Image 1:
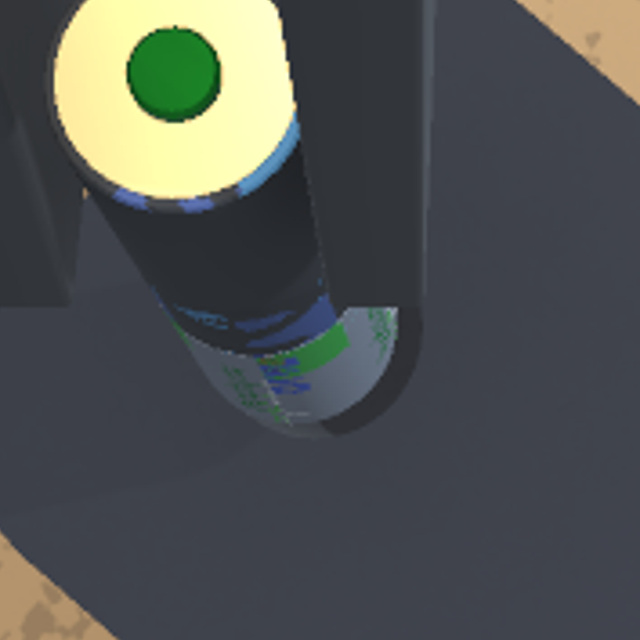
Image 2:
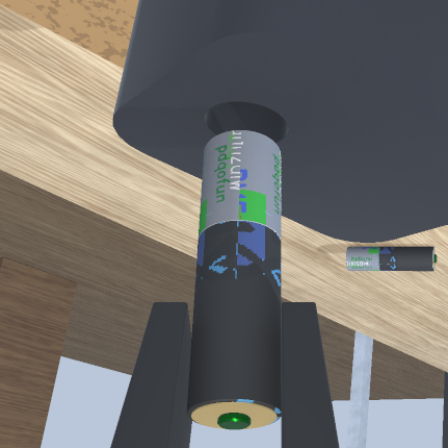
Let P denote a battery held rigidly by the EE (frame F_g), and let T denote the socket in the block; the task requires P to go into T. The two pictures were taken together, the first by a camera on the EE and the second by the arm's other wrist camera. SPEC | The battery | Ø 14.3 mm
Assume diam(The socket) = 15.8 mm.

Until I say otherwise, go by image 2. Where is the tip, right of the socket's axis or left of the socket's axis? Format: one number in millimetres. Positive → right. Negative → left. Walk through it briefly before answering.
Tip at (242, 153), socket at (246, 124)
Gap along the axis ≈ 6.0 mm
Pushed straight in, it lands at (246, 125)
Its miss has a component of 0.3 px right
Scale that way ≈ 5.33 px/mm
Offset = 0.3 / 5.33 = 0.1 mm
So: 0.1

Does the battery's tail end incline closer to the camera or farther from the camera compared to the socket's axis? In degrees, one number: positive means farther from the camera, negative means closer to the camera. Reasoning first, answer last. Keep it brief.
If it were straight, the battery would be seen about 62° from end-on
It's seen about 52° from end-on
Its tail end leans 62 - 52 = 10° closer to the camera, so its tip points farther from the camera
So: -10

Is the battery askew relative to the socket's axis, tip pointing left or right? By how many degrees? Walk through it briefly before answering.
Tip at (242, 153)
50 mm back along its center line: (234, 417)
If it were straight, that would be at (202, 427)
The difference has a component of 29.1 px right
At about 6.42 px/mm, that's 29.1 / 6.42 = 4.5 mm
Its tail end leans asin(4.5 / 50) = 5° that way, so its tip points left
So: 5° left
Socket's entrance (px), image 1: (314, 328)
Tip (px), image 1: (295, 325)
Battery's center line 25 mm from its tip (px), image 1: (244, 219)
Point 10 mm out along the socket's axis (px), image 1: (280, 315)
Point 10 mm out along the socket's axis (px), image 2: (239, 172)
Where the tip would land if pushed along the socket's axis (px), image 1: (314, 332)
